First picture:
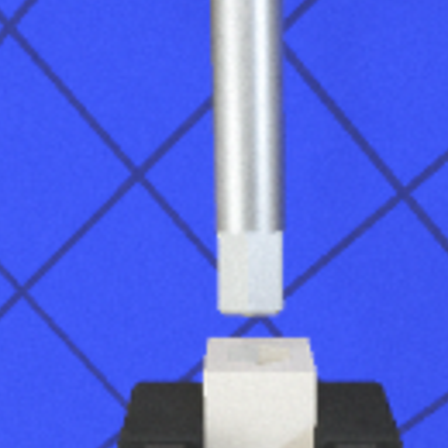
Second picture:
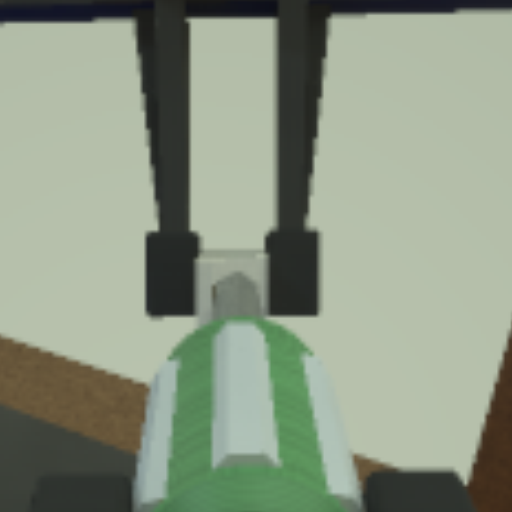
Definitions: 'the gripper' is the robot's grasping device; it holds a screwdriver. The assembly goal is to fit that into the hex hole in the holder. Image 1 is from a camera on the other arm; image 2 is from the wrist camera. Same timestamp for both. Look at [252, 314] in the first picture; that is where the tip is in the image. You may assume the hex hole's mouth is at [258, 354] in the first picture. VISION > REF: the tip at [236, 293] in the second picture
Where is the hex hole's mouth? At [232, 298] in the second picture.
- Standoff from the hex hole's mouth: 6 mm
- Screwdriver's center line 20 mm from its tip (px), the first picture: [249, 148]
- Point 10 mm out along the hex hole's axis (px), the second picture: [231, 304]
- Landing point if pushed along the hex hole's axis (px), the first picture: [252, 357]
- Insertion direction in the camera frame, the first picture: [0.00, 0.94, 0.35]
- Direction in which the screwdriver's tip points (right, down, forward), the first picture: [0.02, 0.98, 0.18]
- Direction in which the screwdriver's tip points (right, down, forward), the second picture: [0.02, -0.44, 0.90]
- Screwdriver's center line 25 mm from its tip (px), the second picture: [238, 334]
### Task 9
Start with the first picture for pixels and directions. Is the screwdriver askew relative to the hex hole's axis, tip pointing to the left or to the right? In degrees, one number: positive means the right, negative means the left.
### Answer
1
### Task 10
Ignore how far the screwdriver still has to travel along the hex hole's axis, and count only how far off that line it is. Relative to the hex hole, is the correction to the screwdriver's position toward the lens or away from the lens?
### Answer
Away from the lens
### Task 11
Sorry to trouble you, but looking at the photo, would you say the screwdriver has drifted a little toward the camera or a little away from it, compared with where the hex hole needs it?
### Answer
toward
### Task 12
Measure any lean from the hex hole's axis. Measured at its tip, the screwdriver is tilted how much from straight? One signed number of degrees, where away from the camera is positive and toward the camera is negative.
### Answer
-10°
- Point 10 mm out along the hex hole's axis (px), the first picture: [259, 277]
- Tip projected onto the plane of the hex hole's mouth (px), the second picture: [236, 290]
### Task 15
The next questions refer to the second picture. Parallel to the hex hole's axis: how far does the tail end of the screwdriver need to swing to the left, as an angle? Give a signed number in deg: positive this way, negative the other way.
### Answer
1
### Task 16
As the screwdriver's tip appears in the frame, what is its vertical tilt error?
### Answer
Tip tilted up
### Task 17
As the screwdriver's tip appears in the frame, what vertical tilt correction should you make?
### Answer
Tip tilted down
